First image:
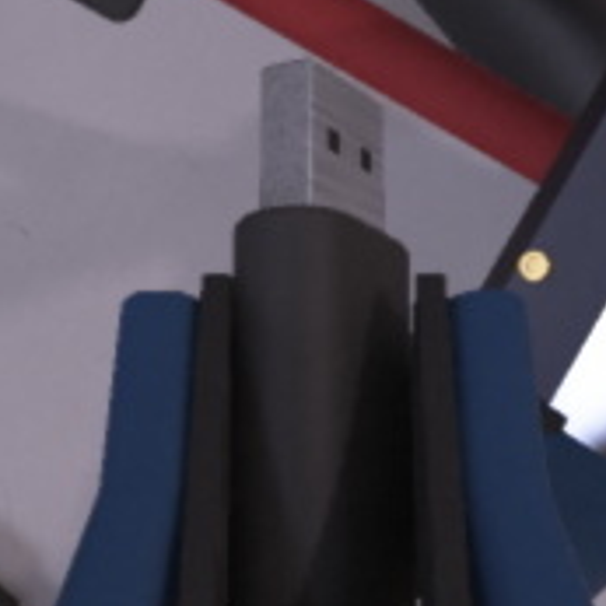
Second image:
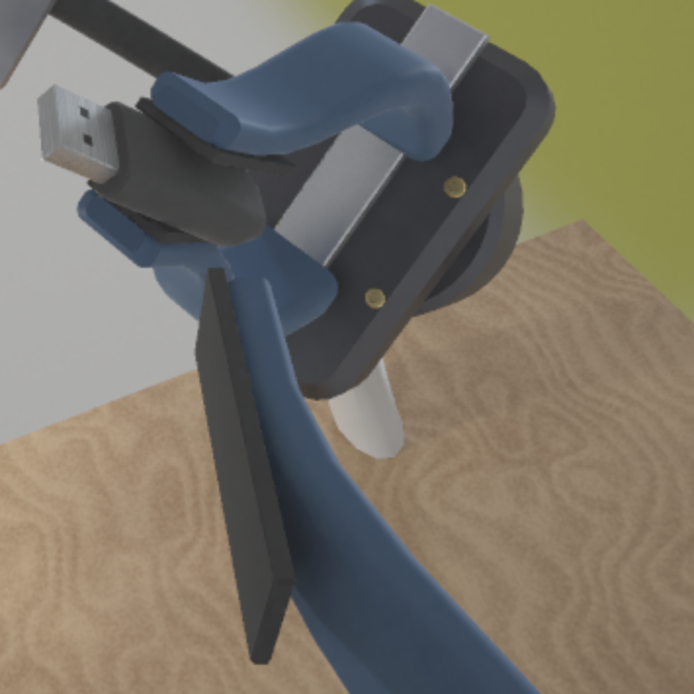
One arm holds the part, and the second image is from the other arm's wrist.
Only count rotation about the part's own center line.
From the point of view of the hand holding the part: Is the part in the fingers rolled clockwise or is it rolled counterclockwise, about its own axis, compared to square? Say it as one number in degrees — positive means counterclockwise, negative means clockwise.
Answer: 29

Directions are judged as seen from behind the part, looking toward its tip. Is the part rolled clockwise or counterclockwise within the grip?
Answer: counterclockwise

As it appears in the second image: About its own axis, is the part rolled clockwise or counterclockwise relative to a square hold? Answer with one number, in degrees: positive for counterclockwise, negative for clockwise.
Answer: -29
